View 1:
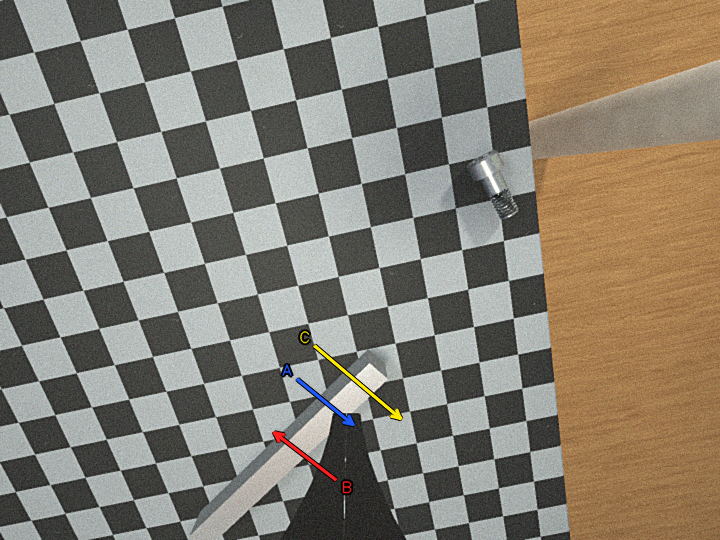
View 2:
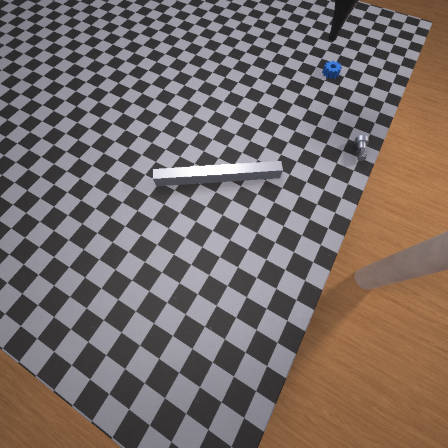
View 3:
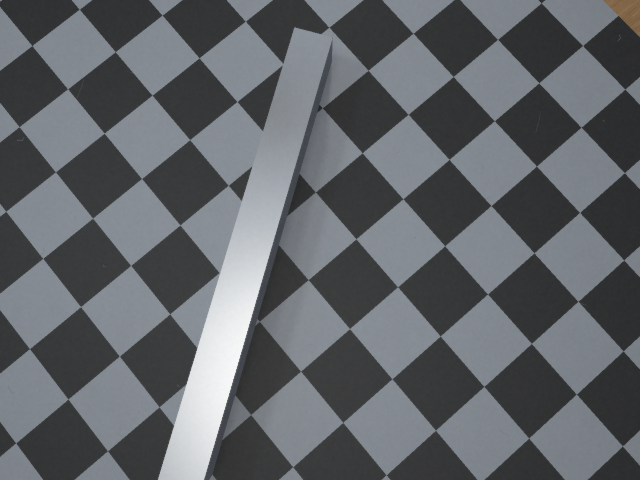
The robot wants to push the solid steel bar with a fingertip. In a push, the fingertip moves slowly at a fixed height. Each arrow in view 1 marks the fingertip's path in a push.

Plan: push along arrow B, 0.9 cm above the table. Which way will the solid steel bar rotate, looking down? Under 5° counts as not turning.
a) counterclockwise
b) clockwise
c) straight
a
